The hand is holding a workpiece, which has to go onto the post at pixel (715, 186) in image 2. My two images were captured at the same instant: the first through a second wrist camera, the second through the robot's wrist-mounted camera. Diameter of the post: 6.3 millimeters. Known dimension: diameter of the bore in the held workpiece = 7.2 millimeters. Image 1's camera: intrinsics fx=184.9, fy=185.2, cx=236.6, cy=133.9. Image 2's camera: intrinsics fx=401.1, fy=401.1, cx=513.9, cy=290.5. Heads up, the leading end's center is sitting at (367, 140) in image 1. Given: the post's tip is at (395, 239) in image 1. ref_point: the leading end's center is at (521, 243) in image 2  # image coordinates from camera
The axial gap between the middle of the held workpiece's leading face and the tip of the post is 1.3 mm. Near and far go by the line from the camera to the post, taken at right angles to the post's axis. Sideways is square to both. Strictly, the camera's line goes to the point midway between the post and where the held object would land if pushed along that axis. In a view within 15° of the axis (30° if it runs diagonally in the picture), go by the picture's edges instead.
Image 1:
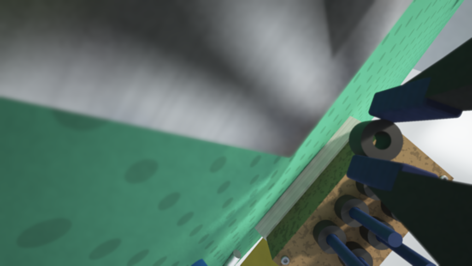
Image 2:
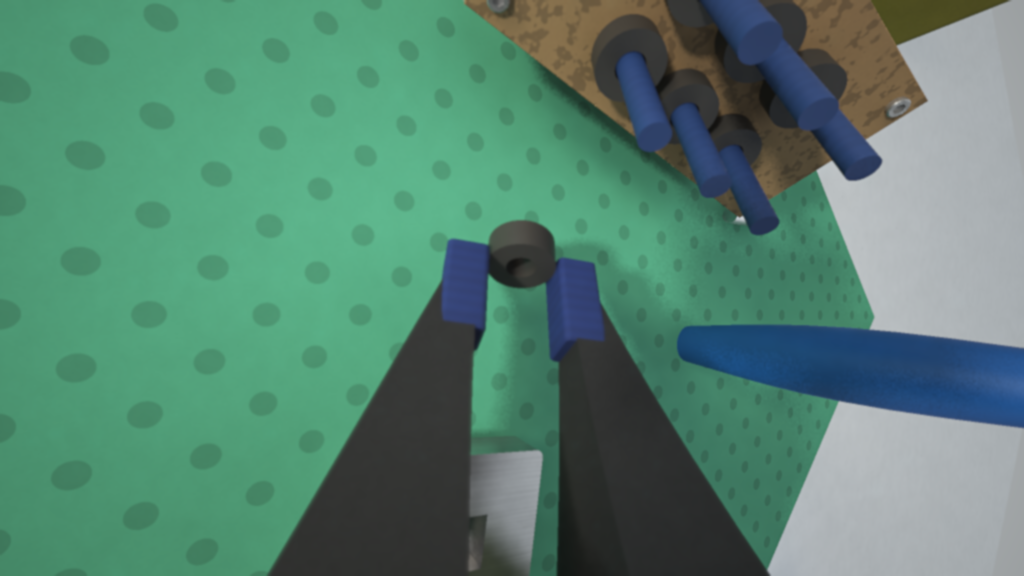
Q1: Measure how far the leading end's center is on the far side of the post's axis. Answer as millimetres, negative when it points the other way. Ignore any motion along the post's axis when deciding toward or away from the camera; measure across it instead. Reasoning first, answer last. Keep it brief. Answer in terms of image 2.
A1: Image 2: leading end at (521, 243), post at (715, 186)
Image 1: leading end at (367, 140), post at (395, 239)
Let g be the gap along the axis, d the offset away from image 2's camera, and s the offset to the right in image 2
s ≈ -44.5 mm
In image 2 it looks -7.3 mm out along the axis: 0.72 g + 0.66 d + 0.21 s = -7.3
In image 1 it looks -23.1 mm out along the axis: 0.72 g - 0.47 d + 0.52 s = -23.1
Solving: g = 1.2 mm, d = 1.8 mm
=> 1.8
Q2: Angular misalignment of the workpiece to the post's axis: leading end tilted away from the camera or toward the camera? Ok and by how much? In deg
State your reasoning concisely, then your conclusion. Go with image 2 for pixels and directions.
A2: Leading end at (521, 243)
10 mm back along its center line: (520, 275)
If it were straight, that would be at (522, 275)
The difference has a component of 0.6 px toward the camera
At about 2.84 px/mm, that's 0.6 / 2.84 = 0.2 mm
Its back end leans asin(0.2 / 10) = 1° that way, so its leading end points away from the camera
=> 1 degree away
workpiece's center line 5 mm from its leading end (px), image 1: (376, 140)
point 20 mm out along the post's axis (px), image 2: (747, 258)
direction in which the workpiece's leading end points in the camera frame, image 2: [0.03, -0.81, 0.59]
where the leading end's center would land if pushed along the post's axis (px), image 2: (521, 239)
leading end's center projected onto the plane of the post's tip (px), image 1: (365, 140)
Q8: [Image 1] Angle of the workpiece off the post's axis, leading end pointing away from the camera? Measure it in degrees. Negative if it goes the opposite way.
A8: 0
